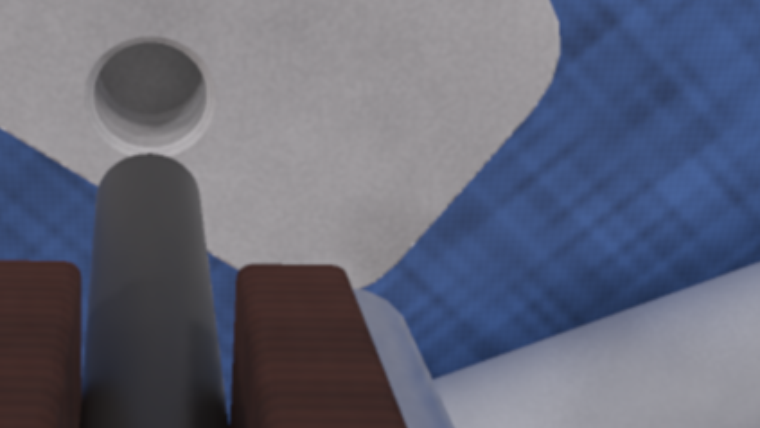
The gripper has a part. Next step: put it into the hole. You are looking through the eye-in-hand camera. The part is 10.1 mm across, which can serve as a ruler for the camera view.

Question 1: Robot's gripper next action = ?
Shift the part 1.9 mm toward the camera. Then guide it straight in.
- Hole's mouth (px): (150, 99)
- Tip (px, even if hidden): (148, 196)
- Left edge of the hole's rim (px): (93, 98)
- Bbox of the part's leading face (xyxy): [104, 157, 192, 234]
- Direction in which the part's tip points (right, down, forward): [-0.02, -0.39, 0.92]
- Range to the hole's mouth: 11.6 cm
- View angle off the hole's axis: 22.0 deg
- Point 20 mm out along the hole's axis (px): (148, 176)
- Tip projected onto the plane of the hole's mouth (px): (149, 114)
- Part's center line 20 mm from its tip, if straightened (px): (145, 314)
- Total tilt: 1.3 deg
